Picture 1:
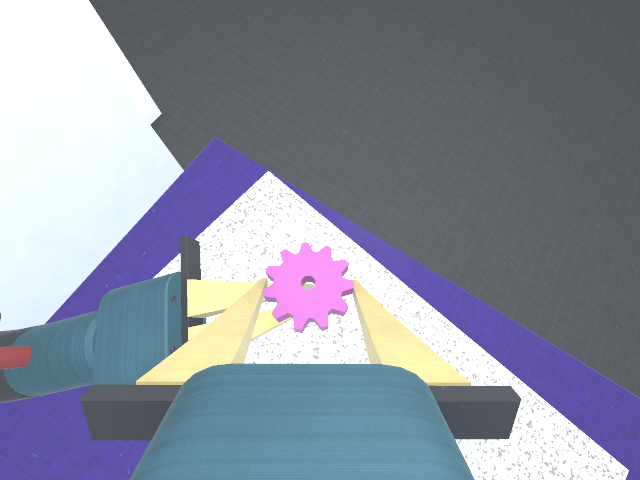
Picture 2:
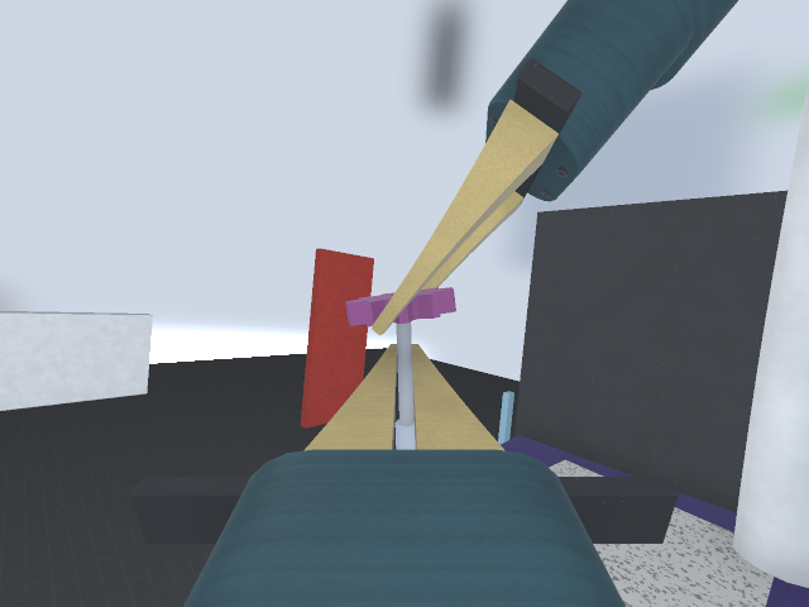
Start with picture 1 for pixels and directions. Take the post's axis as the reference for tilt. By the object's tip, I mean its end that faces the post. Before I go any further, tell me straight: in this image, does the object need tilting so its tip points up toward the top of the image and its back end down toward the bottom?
Yes
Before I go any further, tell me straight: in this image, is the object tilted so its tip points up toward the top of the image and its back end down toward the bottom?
No
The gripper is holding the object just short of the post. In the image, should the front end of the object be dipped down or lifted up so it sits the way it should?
up
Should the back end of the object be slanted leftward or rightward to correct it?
It should be slanted rightward.
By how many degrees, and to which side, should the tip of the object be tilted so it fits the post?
4° to the left
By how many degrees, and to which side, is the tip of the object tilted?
4° to the right
